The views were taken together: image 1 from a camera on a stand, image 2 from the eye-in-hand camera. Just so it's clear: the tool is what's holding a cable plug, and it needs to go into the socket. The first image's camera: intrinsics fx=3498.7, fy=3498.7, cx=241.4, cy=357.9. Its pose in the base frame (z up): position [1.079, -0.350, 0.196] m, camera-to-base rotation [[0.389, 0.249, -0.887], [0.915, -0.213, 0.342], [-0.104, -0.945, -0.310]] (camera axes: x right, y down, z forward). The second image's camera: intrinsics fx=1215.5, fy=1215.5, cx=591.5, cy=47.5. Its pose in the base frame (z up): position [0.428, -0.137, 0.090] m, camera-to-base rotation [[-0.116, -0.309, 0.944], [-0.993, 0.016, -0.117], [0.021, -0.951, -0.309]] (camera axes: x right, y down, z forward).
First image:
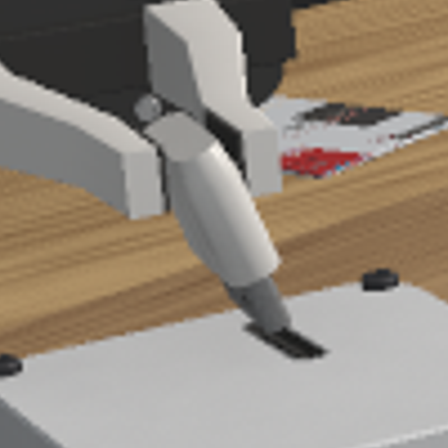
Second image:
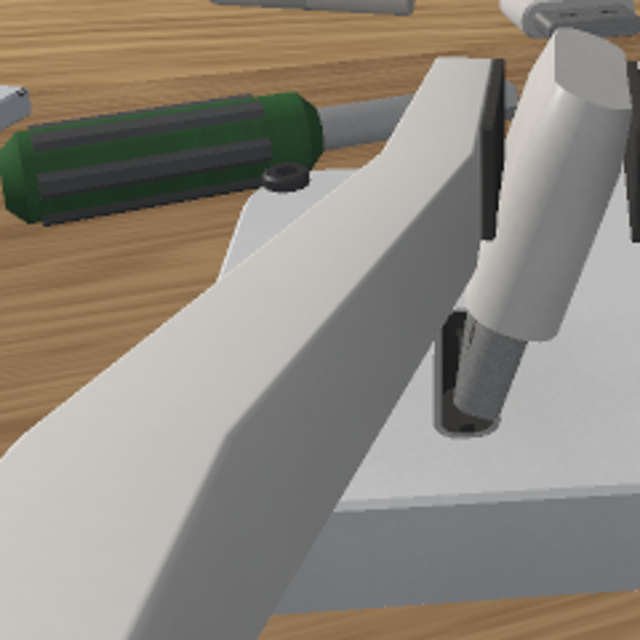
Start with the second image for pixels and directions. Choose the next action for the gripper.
Tilt the cable plug's rear end 19 degrees left, pivoting on its bottom. Roll it 6 degrees counterclockwise, as seen from its rear end. Shift the cable plug 1.9 mm left and 5.0 mm to the far side. Then push it straight in.
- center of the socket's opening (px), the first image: (284, 339)
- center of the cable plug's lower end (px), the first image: (260, 309)
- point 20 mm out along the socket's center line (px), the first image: (272, 228)
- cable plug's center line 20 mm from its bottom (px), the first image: (214, 211)
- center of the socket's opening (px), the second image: (465, 367)
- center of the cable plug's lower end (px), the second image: (482, 355)
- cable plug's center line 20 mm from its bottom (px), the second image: (543, 194)
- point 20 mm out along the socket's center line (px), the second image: (463, 207)
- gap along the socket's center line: 4.6 mm
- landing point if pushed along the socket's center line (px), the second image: (483, 392)
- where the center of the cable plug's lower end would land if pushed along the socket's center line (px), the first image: (263, 335)
